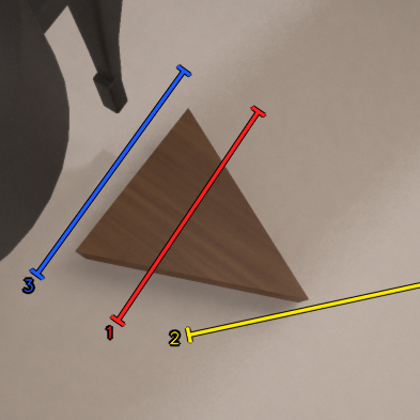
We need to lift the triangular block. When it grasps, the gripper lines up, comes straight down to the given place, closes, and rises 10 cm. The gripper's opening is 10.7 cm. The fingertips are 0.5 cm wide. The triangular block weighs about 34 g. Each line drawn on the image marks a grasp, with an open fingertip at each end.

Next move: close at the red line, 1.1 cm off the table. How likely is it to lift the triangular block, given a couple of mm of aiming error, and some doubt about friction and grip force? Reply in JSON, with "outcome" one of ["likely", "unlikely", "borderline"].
{"outcome": "likely"}
